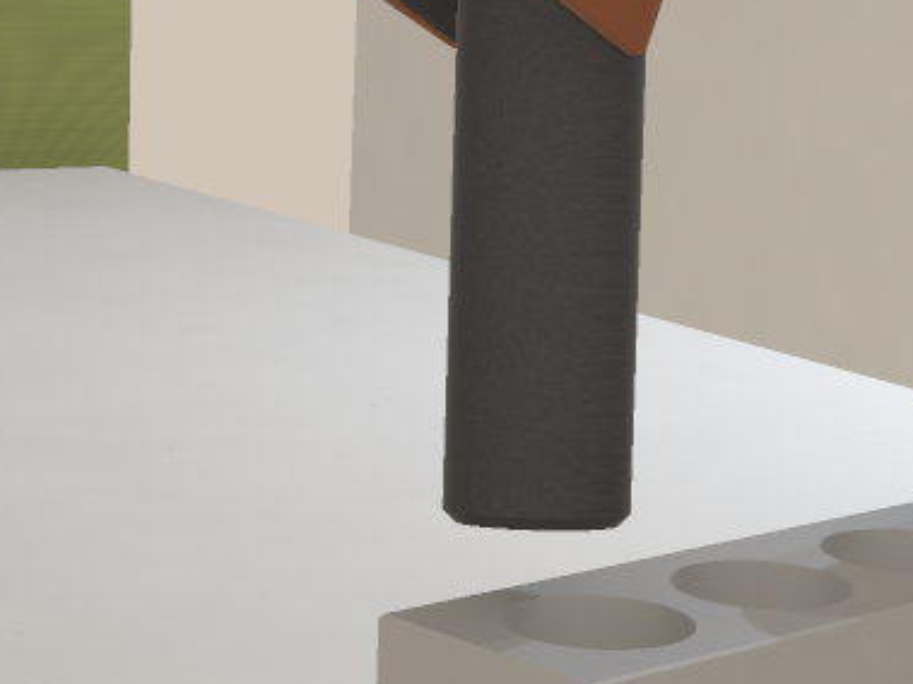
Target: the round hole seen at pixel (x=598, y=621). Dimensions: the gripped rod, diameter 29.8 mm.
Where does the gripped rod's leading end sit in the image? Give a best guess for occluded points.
(536, 523)

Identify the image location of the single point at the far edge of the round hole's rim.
(598, 595)

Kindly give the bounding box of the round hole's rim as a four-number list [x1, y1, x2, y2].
[501, 595, 696, 650]

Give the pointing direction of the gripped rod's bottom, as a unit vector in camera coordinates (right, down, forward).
[-0.03, 1.00, 0.06]

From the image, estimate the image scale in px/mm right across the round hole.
6.5

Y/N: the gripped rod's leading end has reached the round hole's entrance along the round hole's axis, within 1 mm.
No

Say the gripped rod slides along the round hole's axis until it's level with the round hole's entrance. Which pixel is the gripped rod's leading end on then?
(532, 594)

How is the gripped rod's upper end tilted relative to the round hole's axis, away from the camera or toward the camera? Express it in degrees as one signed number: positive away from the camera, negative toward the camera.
9

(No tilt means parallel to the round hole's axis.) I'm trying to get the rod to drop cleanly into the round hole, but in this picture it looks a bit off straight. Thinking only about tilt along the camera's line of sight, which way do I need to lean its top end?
Toward the camera

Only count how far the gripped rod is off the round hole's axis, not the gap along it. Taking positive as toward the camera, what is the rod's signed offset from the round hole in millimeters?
-14 mm

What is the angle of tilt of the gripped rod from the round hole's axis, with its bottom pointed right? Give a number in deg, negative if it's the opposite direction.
1

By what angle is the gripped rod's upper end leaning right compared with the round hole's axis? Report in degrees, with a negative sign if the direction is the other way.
-1
